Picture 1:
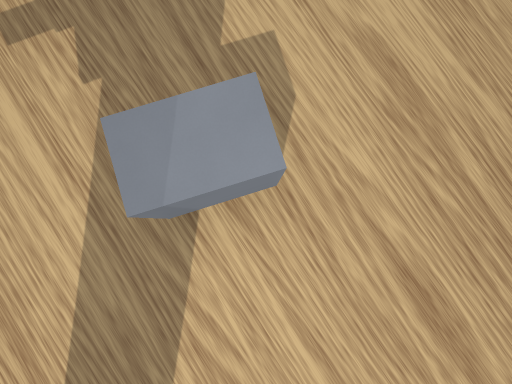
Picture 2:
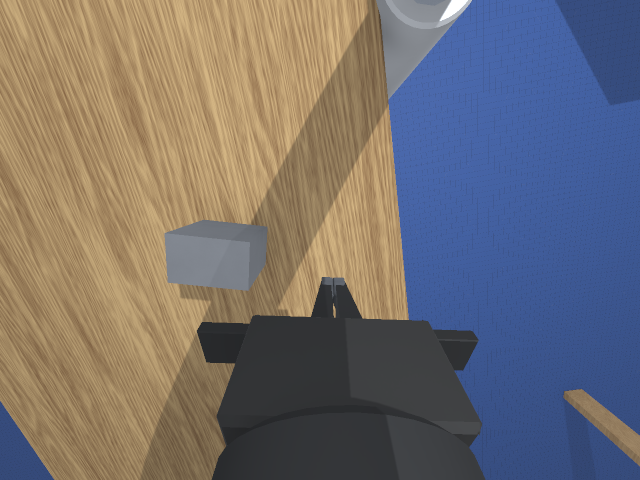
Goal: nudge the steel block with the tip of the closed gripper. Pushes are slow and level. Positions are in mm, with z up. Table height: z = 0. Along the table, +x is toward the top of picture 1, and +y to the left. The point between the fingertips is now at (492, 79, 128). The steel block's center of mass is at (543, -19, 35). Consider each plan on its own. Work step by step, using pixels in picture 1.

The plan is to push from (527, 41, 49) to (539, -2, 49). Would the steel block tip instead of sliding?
Center of mass: (204, 158)
Path: (84, 183) to (167, 160)
The push is 49 mm up, and the edge of the base is 38 mm past the center of mass.
Tipping takes table friction over about 0.8, and most tables have less.
Answer: No

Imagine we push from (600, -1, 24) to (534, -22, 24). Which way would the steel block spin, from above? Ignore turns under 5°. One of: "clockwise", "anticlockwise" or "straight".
Center of mass: (204, 158)
Path: (180, 70) to (212, 177)
The line of the push goes through the center of mass.
That leaves almost no lever to turn it.
Answer: straight

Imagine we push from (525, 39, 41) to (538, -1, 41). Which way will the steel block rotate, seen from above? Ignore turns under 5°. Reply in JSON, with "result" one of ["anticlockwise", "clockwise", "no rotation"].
Center of mass: (204, 158)
Path: (94, 189) to (169, 166)
The line of the push goes through the center of mass.
That leaves almost no lever to turn it.
Answer: {"result": "no rotation"}
